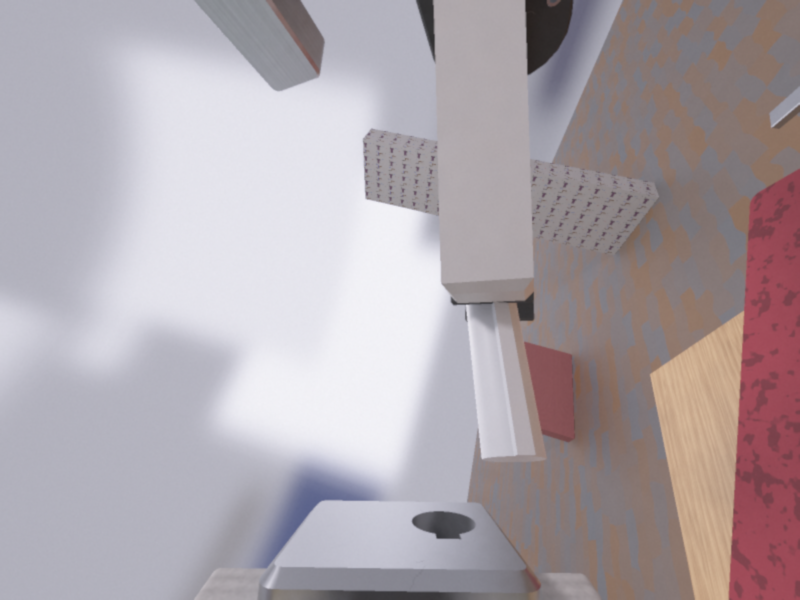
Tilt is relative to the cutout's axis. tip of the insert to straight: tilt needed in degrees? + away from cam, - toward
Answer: +14.6°

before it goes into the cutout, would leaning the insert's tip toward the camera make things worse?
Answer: yes

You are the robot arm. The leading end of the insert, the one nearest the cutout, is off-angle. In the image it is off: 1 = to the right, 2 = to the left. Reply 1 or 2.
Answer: 1

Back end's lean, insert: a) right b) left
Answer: b

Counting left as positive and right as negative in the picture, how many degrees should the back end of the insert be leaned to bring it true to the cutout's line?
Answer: -2.7°

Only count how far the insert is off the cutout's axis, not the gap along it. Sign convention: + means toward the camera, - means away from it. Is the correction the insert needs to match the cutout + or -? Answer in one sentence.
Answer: The correction is -.

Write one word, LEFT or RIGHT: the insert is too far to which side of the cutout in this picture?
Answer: RIGHT
